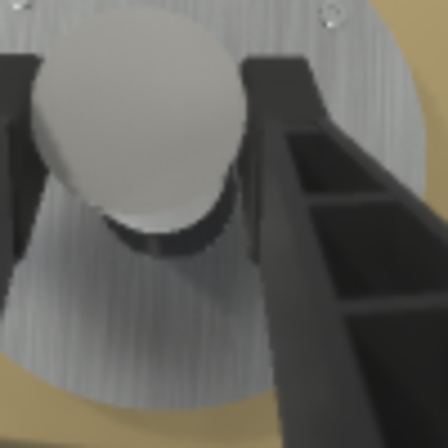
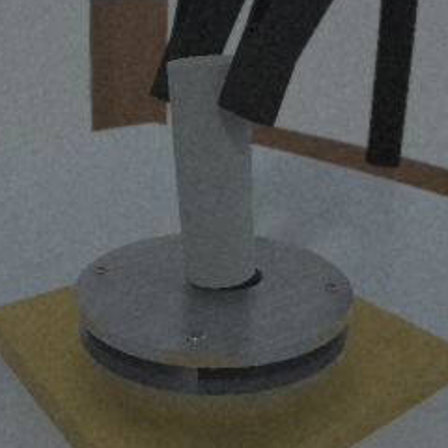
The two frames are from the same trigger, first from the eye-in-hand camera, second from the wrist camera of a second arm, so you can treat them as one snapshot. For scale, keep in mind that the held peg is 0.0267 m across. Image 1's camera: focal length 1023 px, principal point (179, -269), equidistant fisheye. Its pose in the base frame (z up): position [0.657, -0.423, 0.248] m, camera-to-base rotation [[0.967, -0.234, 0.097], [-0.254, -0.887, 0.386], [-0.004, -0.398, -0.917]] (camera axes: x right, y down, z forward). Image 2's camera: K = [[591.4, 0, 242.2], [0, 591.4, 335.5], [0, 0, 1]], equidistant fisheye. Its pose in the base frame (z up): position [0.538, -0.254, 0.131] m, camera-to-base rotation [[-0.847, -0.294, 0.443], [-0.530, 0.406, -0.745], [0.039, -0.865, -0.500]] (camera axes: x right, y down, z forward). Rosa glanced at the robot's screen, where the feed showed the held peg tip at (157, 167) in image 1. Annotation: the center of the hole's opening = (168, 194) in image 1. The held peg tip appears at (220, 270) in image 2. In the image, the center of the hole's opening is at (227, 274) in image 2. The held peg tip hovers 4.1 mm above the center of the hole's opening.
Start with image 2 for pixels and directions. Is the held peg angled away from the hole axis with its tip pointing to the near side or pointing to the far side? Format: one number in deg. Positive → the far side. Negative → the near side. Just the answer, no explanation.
5
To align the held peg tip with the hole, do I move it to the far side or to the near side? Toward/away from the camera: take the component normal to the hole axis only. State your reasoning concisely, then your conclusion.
Tip at (220, 270), hole at (227, 274)
Gap along the axis ≈ 4.1 mm
Pushed straight in, it lands at (219, 280)
Its miss has a component of 5.6 px to the near side
Scale that way ≈ 1.07 px/mm
Offset = 5.6 / 1.07 = 5.2 mm
Answer: Far side
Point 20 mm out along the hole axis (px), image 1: (166, 199)
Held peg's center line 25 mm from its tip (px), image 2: (216, 209)
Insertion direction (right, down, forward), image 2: [-0.04, 0.87, 0.50]
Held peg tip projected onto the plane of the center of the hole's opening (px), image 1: (158, 167)
